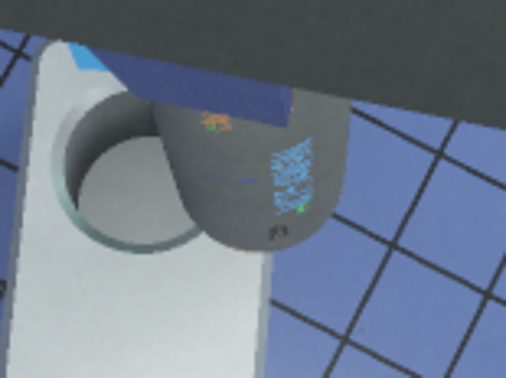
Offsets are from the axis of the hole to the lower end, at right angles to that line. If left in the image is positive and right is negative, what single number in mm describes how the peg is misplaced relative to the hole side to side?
-18.9 mm
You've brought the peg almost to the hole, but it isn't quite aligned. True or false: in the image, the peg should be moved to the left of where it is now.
True
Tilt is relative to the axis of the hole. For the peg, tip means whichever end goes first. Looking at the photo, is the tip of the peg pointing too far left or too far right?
It's pointing too far right.
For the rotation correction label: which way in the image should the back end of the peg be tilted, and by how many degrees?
Right, 3°
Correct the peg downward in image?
No
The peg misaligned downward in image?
Yes
